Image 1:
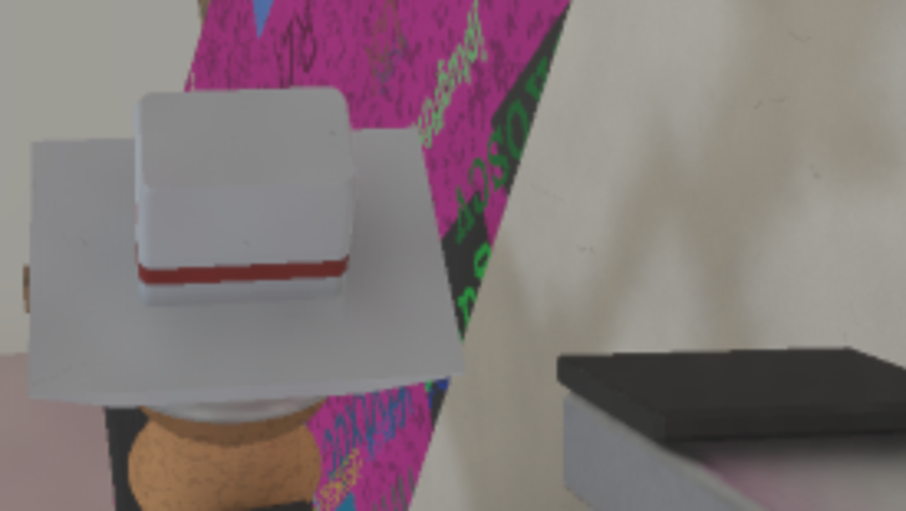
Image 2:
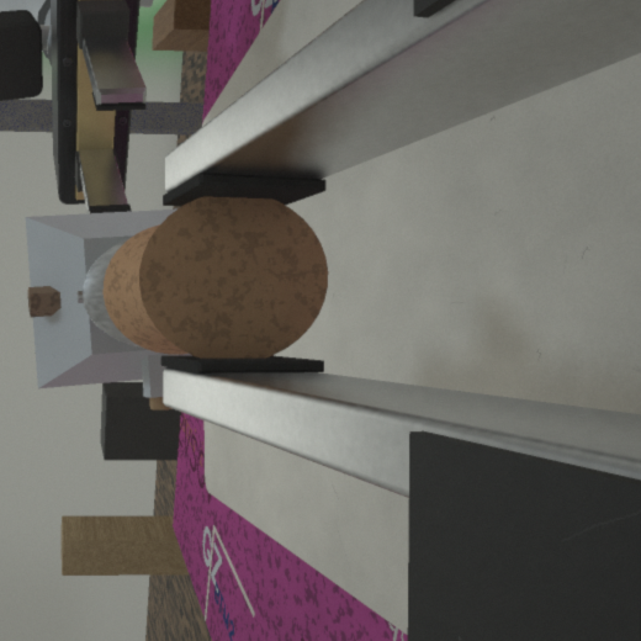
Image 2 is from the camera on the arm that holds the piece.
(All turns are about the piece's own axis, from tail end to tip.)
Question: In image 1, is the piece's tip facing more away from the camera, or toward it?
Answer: toward
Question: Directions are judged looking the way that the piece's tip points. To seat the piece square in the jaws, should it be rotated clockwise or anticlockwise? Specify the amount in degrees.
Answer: 5° clockwise
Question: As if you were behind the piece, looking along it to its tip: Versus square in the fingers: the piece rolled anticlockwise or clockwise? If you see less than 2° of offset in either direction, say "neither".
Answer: anticlockwise
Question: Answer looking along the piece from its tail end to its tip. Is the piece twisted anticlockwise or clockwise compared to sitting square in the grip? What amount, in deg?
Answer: 5° anticlockwise
